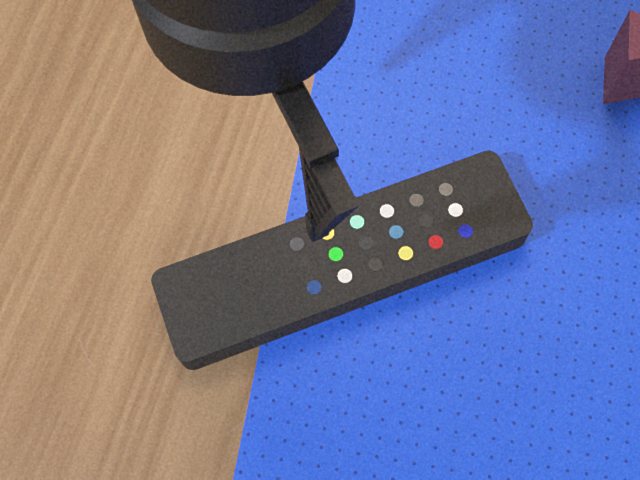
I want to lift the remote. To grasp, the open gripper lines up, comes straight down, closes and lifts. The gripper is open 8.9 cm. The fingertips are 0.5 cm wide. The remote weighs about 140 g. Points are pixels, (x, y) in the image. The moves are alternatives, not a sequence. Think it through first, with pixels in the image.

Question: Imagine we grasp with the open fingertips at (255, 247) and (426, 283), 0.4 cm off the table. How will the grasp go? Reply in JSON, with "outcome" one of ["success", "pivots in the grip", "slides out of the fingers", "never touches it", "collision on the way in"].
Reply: Way in: a finger hits the remote at (239, 239).
Answer: {"outcome": "collision on the way in"}

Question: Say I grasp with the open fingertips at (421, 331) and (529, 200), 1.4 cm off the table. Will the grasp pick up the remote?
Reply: Way in: clear.
The fingers overlap it by 0.6 cm from their tips.
They meet a corner or a slope.
That's too steep for friction to hold.
Answer: No
